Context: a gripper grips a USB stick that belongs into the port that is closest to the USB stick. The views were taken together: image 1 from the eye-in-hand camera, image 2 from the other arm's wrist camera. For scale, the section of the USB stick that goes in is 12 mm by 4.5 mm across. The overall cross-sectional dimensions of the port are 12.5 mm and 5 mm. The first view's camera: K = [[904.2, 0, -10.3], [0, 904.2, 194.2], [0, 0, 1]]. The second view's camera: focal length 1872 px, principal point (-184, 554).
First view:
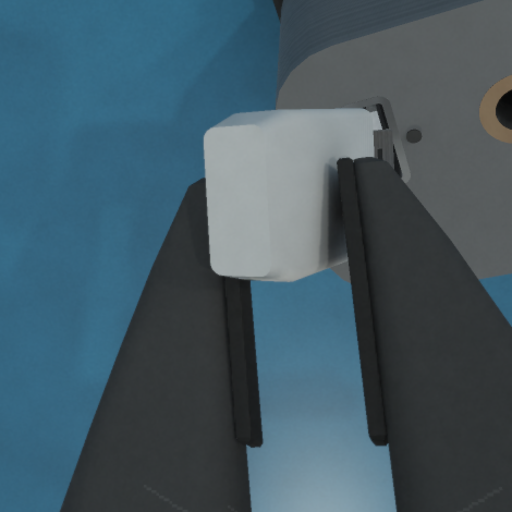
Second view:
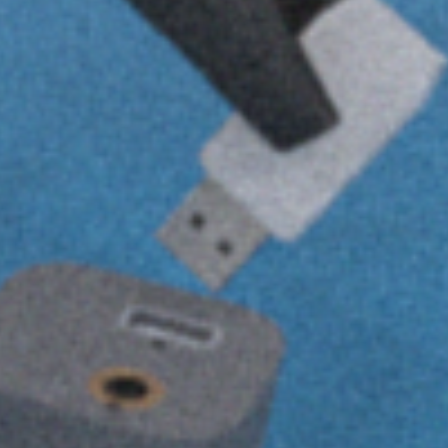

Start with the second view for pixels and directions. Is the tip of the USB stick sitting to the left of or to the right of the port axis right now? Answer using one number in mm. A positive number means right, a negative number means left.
+1.0

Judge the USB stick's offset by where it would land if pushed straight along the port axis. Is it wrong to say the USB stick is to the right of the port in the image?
No

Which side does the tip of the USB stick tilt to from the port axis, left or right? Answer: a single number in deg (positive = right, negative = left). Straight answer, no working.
-31

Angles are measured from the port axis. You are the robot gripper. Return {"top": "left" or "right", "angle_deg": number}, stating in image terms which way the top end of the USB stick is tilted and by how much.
{"top": "right", "angle_deg": 31}

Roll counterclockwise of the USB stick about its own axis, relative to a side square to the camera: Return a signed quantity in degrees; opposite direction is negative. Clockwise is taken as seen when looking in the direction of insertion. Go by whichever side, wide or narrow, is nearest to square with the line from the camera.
-9

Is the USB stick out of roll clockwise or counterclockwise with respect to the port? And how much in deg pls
8° clockwise

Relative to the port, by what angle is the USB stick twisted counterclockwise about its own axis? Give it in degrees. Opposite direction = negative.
-8

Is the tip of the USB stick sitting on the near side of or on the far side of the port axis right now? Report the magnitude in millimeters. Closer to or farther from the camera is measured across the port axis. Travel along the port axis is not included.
0.2 mm to the near side

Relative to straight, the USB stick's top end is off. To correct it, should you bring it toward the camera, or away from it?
toward

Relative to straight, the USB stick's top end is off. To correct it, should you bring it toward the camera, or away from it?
toward
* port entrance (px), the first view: (374, 145)
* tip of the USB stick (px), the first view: (377, 175)
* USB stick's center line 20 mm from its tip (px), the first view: (321, 185)
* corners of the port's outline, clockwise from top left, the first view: (344, 112), (381, 102), (403, 177), (367, 186)
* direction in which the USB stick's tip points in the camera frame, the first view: [0.65, -0.08, 0.75]
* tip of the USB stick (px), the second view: (188, 263)
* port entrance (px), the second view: (169, 327)
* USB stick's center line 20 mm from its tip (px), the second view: (286, 154)
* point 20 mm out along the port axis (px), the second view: (191, 202)
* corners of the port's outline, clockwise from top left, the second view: (134, 309), (216, 331), (206, 346), (123, 324)
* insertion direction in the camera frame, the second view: [-0.04, 0.80, 0.60]
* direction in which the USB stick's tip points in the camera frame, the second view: [-0.57, 0.66, 0.49]
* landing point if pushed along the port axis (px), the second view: (176, 329)
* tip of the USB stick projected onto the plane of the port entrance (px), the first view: (372, 139)
